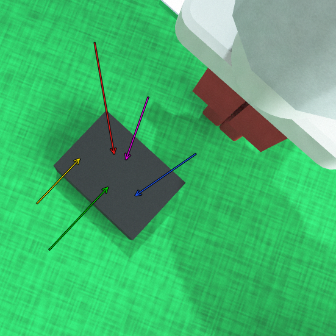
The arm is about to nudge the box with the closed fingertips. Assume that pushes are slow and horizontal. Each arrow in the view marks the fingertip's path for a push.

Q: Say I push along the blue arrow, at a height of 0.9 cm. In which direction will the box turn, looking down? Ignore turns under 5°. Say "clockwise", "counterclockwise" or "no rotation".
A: clockwise
